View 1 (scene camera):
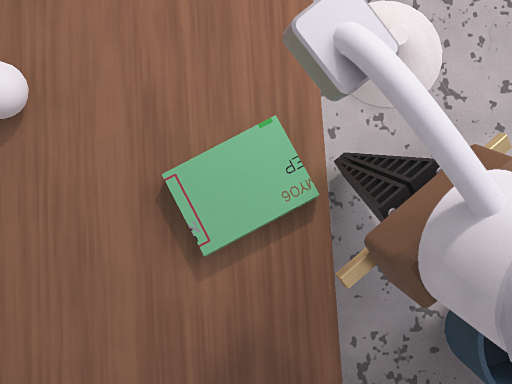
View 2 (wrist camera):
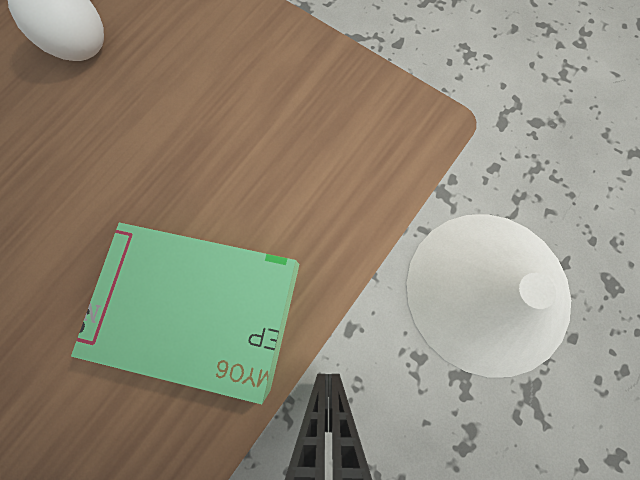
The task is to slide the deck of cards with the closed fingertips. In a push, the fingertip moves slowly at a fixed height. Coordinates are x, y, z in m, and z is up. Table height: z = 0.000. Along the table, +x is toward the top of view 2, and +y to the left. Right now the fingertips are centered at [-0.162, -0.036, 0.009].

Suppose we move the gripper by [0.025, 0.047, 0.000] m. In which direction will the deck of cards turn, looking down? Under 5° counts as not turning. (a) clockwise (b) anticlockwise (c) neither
c

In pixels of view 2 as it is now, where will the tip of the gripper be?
[226, 324]

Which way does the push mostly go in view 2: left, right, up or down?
left

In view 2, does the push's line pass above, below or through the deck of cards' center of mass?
Through it
